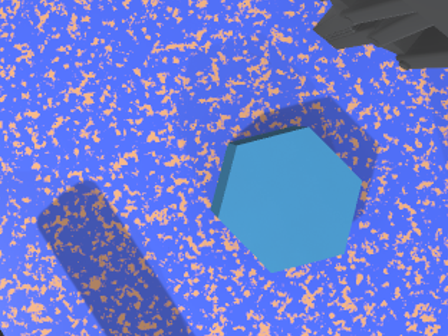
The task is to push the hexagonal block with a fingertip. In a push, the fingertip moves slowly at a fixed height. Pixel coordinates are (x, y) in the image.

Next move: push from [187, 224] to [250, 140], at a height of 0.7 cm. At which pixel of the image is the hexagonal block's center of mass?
[283, 195]

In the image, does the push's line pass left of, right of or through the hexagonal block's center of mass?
Left of it

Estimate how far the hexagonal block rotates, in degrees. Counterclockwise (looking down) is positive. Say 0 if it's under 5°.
-50
